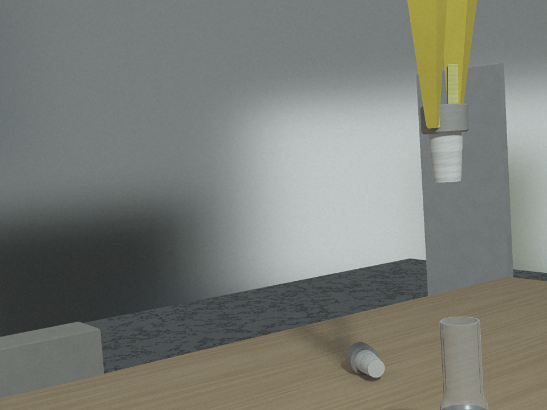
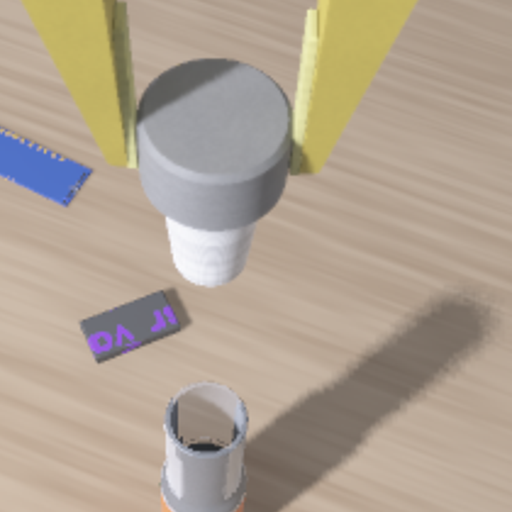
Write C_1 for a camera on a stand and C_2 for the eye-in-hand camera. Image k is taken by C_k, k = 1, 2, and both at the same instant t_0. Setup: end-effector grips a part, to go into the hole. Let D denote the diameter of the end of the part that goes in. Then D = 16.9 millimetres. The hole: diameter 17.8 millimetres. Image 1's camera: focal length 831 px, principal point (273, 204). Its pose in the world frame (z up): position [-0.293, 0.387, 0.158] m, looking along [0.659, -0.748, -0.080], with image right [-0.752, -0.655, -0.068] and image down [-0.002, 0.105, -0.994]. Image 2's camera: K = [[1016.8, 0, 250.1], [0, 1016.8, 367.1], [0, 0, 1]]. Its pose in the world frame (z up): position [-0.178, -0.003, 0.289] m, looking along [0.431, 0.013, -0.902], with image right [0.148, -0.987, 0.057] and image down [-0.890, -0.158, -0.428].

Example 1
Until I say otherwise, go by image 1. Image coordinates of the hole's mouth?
(459, 320)
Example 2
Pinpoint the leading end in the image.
(447, 181)
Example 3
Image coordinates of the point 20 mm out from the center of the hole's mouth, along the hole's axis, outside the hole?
(457, 282)
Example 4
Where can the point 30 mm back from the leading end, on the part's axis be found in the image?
(444, 122)
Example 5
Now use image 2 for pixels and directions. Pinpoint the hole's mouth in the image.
(206, 418)
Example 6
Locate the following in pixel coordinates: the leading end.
(210, 253)
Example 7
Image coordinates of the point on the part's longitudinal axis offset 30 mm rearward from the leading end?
(214, 152)
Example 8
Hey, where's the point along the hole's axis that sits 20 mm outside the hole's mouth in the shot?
(208, 385)
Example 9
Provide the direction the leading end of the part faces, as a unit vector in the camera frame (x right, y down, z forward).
[-0.06, 0.43, 0.90]
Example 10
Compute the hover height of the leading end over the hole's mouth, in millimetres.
72.5 mm
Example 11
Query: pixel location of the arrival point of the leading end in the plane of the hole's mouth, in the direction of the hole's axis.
(204, 409)
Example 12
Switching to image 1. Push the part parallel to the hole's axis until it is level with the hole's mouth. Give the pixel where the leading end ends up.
(454, 320)
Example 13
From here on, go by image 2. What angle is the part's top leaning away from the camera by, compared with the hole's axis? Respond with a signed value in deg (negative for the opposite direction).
0
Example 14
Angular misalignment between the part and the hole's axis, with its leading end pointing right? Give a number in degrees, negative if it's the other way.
0
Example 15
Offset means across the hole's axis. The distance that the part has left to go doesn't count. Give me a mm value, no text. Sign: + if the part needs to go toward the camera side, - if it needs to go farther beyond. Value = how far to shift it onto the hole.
2.5
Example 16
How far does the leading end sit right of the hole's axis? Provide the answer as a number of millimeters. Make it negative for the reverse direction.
-0.7
